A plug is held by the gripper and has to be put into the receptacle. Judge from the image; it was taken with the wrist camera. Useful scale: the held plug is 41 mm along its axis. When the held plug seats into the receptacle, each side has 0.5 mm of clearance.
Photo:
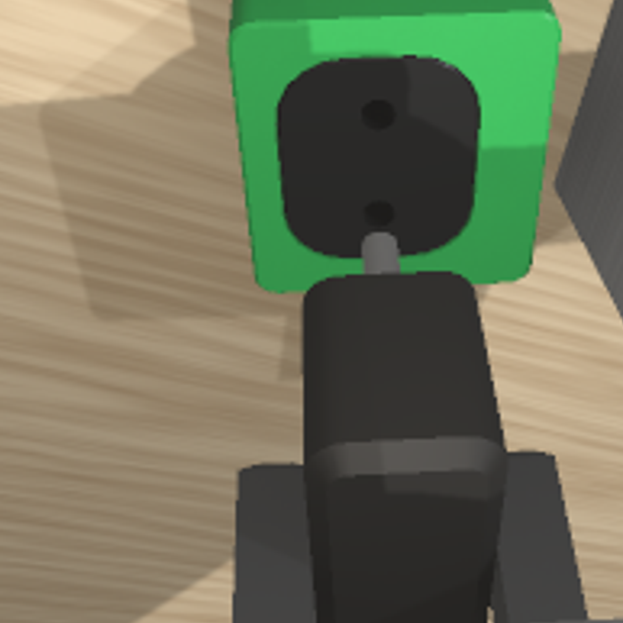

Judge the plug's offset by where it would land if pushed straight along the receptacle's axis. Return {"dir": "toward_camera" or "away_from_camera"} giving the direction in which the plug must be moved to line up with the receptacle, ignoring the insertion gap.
{"dir": "away_from_camera"}
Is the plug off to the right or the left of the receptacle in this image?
The left
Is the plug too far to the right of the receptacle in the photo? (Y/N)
N
